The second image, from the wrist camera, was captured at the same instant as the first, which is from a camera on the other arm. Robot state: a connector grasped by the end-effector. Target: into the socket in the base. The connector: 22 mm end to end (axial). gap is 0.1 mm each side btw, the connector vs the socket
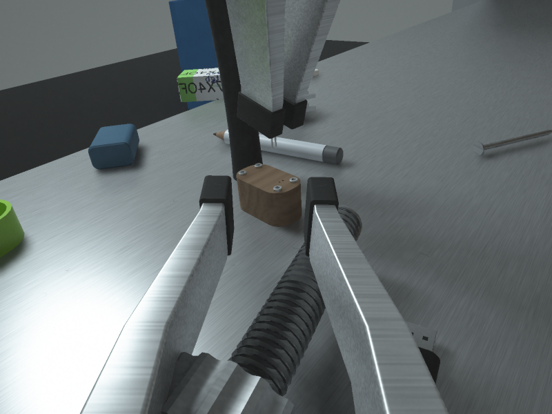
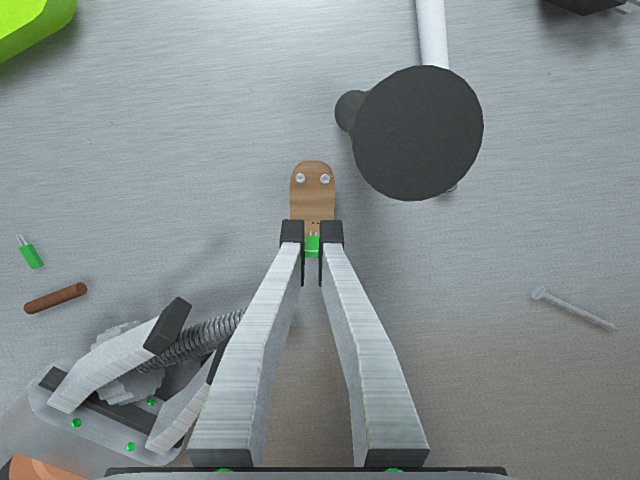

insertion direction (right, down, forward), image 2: [-0.02, -0.38, 0.92]
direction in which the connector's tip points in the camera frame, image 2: [0.03, -0.44, 0.90]
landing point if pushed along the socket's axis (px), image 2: (313, 218)
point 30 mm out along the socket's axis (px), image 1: (277, 131)
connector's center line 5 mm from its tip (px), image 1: (273, 139)
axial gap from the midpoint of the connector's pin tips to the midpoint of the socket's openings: 20.5 mm
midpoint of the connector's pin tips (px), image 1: (274, 147)

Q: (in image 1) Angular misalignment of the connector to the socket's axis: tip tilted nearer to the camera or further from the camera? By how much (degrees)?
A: 4° further
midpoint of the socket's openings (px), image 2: (315, 223)

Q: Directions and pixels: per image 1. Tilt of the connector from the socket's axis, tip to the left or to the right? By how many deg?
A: 1° left

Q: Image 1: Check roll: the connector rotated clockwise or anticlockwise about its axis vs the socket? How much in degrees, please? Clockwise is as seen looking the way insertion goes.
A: Unclear from this view: probably between 5° clockwise and 35° anticlockwise. A closer look or another angle would help.
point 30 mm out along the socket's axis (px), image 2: (315, 245)
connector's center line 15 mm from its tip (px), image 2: (312, 246)
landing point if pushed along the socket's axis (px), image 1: (276, 180)
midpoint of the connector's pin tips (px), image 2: (313, 232)
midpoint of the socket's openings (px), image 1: (281, 181)
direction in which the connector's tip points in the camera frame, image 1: [0.05, 0.82, 0.57]
